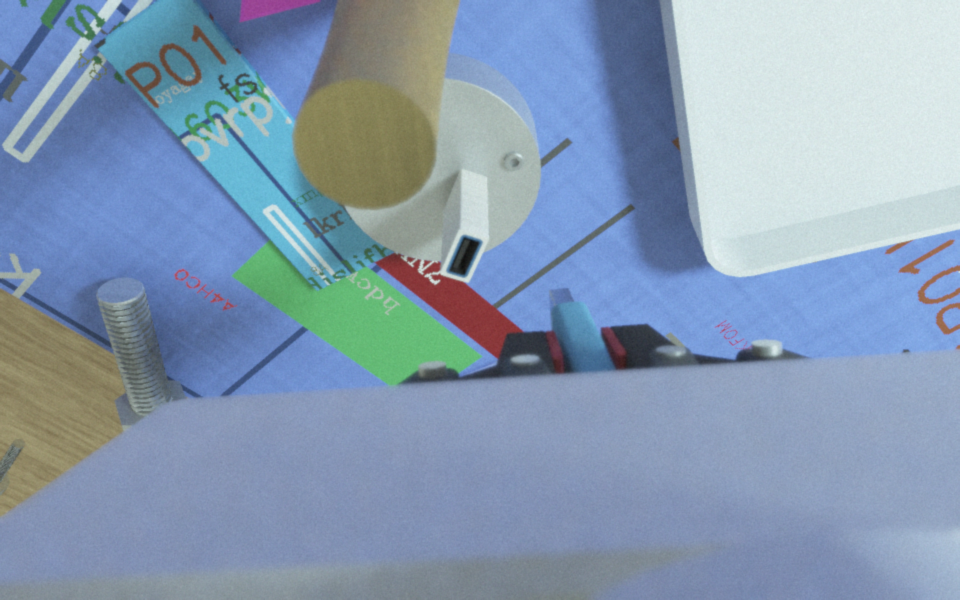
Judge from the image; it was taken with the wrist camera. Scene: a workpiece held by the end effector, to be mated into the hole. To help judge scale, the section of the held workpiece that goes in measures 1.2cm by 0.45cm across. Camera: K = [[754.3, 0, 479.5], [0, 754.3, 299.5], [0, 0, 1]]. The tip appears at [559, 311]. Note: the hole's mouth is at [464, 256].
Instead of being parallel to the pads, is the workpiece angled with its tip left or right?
Left
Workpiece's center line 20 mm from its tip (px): [577, 357]
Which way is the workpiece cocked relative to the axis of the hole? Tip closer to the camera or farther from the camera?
Farther
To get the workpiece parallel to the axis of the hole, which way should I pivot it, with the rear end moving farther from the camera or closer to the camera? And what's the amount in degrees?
Farther, 11.1°
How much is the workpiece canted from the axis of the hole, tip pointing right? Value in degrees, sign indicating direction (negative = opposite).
-5.2
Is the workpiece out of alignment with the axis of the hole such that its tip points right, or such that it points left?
Left
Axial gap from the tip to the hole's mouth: 37.2 mm
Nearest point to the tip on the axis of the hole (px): [463, 348]
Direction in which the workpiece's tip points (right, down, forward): [-0.09, -0.45, 0.89]
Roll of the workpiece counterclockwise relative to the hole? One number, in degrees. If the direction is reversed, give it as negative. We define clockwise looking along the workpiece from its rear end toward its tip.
25.6
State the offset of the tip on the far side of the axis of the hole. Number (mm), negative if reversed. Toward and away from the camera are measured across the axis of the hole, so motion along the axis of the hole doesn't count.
-9.3
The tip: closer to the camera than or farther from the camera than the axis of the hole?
Closer
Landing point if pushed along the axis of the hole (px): [546, 222]
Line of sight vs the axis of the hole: 35.3°
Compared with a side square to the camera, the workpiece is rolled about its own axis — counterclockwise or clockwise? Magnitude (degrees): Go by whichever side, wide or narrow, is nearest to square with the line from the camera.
Clockwise, 16.0°
